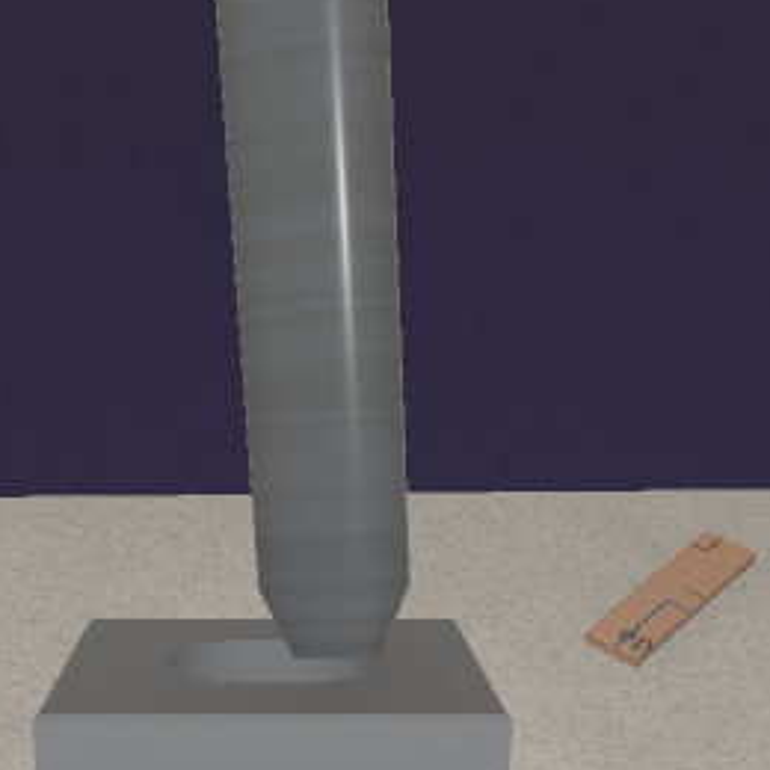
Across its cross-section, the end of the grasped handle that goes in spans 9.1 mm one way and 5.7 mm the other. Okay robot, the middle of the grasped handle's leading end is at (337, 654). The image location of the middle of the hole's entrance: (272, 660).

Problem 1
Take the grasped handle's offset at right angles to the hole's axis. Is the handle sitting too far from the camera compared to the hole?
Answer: No

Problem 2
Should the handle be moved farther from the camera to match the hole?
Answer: Yes

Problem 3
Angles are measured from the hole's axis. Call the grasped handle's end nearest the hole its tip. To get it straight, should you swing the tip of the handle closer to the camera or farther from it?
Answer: farther

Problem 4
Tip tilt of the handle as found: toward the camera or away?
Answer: As found, the tip is tilted 5.7° toward the camera.

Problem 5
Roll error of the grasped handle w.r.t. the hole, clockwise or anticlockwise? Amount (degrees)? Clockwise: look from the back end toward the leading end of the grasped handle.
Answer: 23.0° clockwise

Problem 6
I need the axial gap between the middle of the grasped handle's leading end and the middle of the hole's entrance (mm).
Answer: 1.5

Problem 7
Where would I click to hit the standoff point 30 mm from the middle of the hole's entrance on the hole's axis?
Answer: (272, 123)

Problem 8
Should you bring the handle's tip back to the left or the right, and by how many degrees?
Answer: The left, 4.2°
